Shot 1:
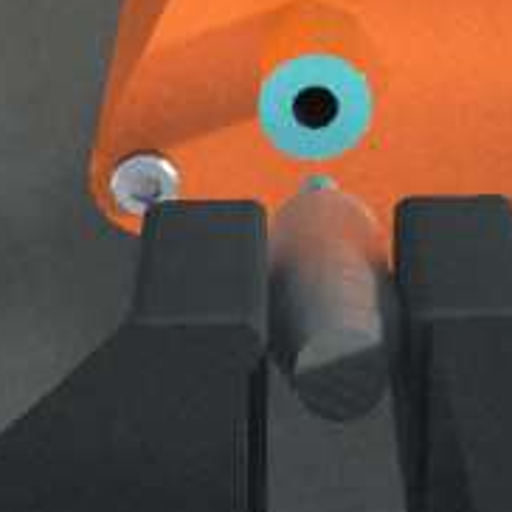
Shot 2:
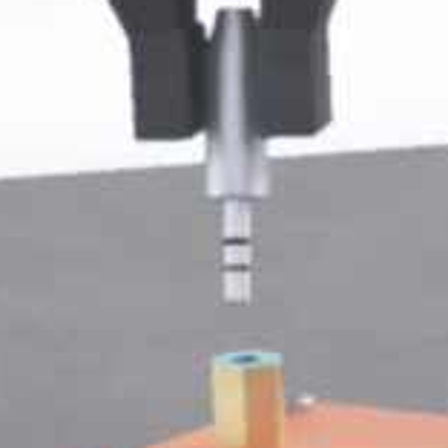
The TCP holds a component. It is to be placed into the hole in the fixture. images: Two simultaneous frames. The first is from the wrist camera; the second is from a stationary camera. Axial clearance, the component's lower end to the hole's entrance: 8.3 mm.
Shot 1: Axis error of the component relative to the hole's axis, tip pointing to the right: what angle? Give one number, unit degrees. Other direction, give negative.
-1.2

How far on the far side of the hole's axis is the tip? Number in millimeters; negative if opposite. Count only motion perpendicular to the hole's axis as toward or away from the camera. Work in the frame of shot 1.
4

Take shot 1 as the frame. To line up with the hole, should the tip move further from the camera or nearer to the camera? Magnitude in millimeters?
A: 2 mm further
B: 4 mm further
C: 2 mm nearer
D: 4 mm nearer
D

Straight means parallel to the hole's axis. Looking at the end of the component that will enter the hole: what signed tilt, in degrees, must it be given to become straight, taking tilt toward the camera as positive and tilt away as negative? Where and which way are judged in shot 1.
13.6°
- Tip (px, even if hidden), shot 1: (316, 194)
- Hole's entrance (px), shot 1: (315, 107)
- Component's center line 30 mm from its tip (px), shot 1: (334, 321)
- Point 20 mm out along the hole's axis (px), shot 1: (324, 227)
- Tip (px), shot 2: (236, 304)
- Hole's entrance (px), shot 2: (245, 359)
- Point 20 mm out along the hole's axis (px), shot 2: (238, 211)
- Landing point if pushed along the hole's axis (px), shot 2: (239, 365)
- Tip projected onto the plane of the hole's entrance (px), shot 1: (313, 146)
